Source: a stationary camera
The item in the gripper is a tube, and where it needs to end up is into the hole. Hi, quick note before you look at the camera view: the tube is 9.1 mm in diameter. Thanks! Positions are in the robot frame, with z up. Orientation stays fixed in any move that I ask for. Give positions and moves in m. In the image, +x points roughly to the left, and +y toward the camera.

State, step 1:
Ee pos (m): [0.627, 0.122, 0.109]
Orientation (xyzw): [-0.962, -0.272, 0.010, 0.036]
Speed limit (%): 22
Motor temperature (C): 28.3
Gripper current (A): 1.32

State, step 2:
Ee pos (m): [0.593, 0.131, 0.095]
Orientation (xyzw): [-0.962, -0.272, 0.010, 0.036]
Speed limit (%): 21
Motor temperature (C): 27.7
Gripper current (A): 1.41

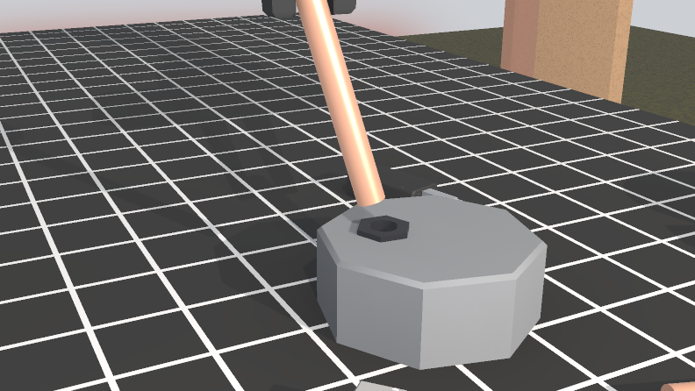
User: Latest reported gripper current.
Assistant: 1.41 A
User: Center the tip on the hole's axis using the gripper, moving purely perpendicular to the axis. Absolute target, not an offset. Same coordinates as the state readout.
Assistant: [0.589, 0.130, 0.095]
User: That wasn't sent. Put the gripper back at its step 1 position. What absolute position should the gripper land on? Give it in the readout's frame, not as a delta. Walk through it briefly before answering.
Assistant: Now at [0.593, 0.131, 0.095]
Move by [0.034, -0.009, 0.014]
x: 0.593 + 0.034 = 0.627
y: 0.131 - 0.009 = 0.122
z: 0.095 + 0.014 = 0.109
Answer: [0.627, 0.122, 0.109]
